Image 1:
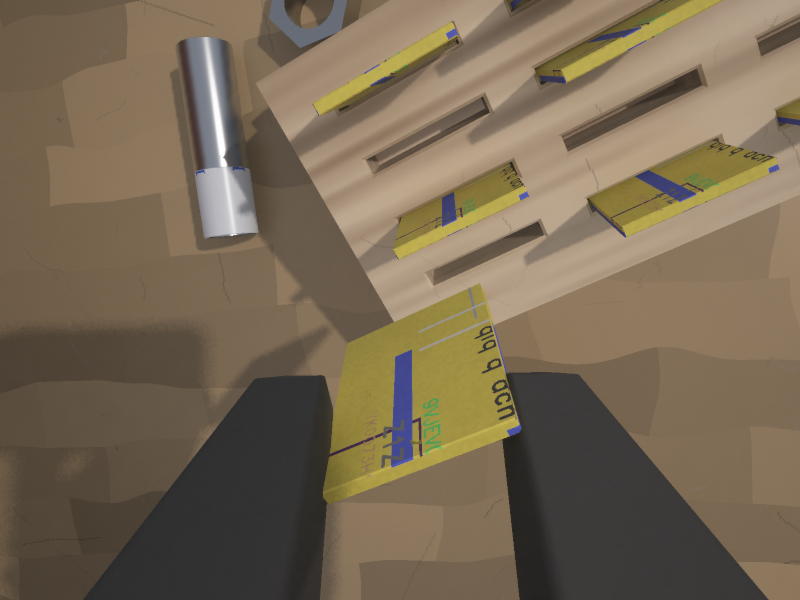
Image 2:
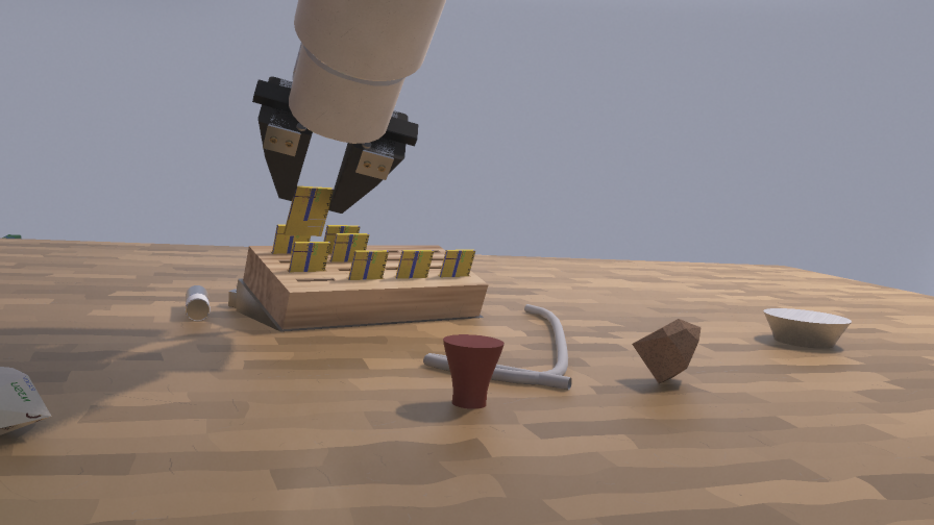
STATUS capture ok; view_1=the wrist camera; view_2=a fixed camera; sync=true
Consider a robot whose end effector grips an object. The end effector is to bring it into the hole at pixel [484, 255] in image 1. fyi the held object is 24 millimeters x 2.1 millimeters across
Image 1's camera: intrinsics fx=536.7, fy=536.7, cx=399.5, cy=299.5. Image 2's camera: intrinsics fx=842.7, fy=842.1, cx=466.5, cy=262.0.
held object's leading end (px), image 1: (414, 318)
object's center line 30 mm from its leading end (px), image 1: (416, 451)
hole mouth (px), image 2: (315, 279)
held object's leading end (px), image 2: (302, 235)
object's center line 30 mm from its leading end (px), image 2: (314, 190)
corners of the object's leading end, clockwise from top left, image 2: (283, 234), (320, 234), (321, 236), (284, 235)
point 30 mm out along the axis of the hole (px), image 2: (325, 235)
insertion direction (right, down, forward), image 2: [-0.25, 0.90, 0.35]
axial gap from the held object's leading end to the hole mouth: 28 mm
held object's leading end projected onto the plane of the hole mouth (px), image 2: (294, 276)
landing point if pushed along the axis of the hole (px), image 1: (420, 262)
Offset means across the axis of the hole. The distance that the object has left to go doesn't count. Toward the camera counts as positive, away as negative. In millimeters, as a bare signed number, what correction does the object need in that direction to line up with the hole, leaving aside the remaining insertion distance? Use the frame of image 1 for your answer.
1
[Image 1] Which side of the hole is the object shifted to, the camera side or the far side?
The far side, 1 mm.
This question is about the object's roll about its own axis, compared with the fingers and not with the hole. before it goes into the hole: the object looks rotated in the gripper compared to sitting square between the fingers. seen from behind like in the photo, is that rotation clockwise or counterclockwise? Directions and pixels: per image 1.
counterclockwise
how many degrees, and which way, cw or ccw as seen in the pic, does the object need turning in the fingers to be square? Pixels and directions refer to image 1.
26° cw
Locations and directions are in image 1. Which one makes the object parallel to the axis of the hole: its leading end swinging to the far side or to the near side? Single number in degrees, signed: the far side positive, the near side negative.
+5
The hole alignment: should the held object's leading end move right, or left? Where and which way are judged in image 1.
right
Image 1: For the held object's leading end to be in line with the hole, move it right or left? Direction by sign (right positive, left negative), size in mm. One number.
+13
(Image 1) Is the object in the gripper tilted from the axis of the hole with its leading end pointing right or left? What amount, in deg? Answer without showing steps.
left, 3°
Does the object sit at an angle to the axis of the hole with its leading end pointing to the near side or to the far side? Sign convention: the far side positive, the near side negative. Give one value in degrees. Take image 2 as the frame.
+5
